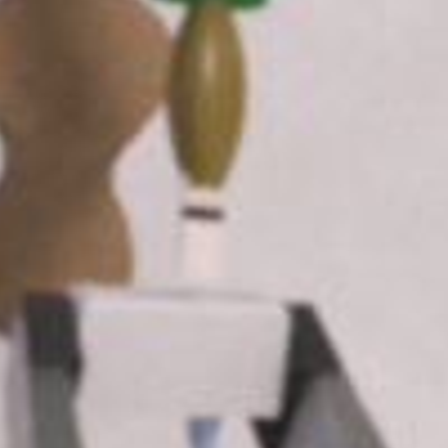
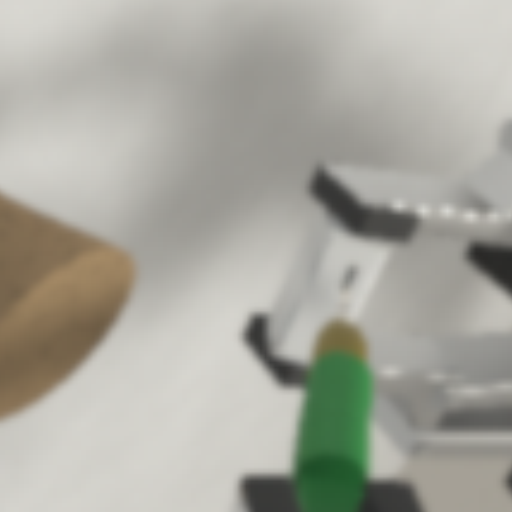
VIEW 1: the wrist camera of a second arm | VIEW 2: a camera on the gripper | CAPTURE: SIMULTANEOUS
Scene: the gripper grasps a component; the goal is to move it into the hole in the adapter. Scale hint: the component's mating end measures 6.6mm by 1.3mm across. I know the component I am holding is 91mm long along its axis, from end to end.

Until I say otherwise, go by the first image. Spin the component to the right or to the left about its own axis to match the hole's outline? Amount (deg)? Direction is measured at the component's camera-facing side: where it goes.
Hard to tell from this view: probably between 37° left and 1° left. I'd look again from closer, or from another side.
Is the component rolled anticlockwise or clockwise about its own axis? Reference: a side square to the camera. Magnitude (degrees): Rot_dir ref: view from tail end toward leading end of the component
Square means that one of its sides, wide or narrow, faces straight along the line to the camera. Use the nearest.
Unclear from this view: somewhere between 25° anticlockwise and 70° anticlockwise. I'd look again from closer, or from another side.
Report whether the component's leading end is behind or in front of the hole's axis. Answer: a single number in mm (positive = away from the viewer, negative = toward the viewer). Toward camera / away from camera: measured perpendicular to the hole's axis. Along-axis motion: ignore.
-1.4
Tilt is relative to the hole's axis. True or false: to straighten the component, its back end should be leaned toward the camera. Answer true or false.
true
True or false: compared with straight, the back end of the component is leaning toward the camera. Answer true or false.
false
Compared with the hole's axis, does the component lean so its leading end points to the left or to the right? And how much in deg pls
right, 3°
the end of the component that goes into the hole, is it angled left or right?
right
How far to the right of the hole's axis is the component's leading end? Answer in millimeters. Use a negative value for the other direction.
-2.9
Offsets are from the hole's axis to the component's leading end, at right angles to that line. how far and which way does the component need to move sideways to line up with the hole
2.9 mm right
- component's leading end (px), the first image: [199, 281]
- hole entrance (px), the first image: [217, 297]
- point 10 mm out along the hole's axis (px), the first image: [224, 228]
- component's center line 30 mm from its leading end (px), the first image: [206, 71]
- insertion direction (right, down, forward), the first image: [-0.08, 1.00, 0.03]
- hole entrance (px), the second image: [346, 282]
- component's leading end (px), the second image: [342, 301]
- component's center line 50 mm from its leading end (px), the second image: [332, 427]
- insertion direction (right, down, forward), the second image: [0.07, -0.49, 0.87]
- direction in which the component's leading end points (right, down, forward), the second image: [0.21, -0.44, 0.87]
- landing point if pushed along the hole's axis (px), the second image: [341, 296]
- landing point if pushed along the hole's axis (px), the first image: [197, 297]
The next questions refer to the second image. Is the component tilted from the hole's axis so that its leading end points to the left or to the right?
right
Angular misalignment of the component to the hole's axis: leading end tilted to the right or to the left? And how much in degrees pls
right, 7°
